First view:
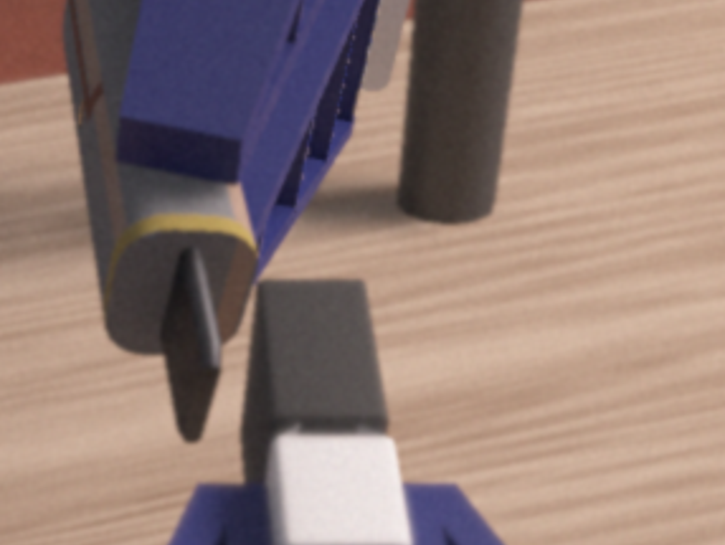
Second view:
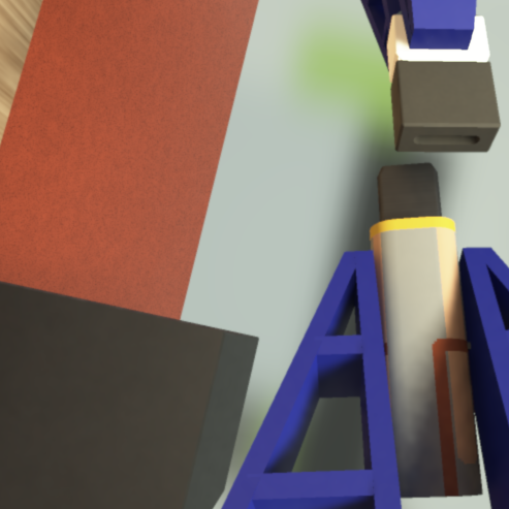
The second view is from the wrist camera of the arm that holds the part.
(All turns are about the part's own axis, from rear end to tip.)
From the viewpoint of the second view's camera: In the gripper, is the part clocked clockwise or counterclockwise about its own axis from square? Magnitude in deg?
5.7° counterclockwise
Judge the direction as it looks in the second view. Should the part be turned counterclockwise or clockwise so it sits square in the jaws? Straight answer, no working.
Clockwise
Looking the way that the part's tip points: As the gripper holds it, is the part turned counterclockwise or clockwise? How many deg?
5.7° counterclockwise
